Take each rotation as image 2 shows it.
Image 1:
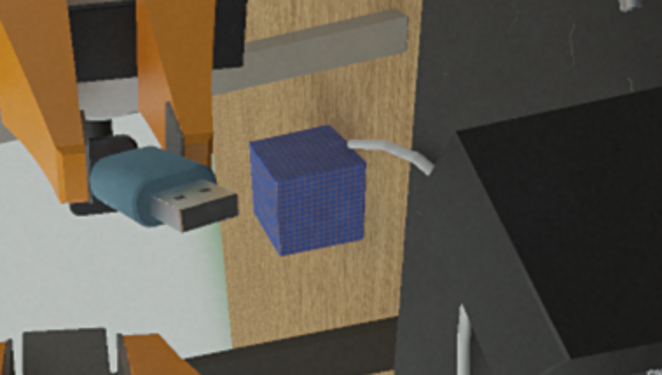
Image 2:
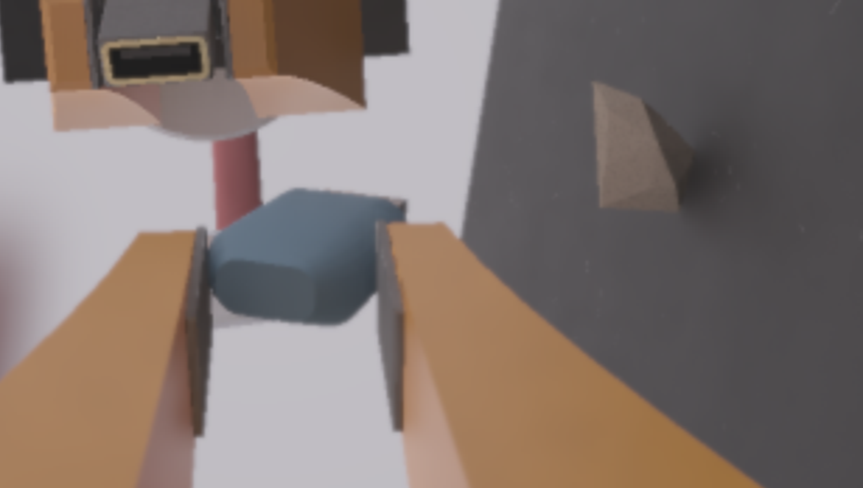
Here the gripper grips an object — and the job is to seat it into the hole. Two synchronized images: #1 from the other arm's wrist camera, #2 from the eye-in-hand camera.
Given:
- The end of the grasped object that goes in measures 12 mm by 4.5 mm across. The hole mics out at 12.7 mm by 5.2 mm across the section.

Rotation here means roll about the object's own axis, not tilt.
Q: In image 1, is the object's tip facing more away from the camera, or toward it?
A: toward
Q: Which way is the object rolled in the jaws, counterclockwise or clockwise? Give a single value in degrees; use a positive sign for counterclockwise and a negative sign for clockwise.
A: -4
